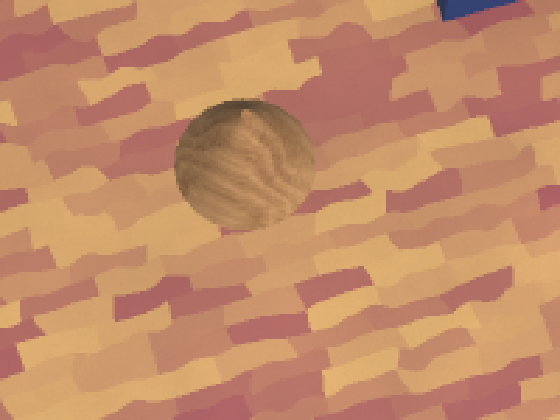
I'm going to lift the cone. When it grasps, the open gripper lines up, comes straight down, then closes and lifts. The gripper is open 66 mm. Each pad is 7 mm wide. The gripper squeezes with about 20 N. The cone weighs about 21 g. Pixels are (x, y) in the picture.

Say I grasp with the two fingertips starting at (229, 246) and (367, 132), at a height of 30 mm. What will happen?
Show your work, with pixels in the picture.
Way in: clear.
Between the pads: nothing. They close 15 mm to the side of it.
Answer: The fingers miss it, and close on air.
